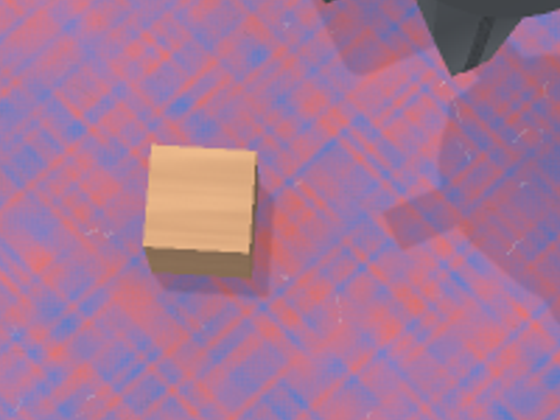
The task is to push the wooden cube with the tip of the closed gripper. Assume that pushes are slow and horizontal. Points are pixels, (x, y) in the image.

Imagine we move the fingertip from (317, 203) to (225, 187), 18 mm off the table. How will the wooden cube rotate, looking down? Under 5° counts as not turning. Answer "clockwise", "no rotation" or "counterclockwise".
counterclockwise
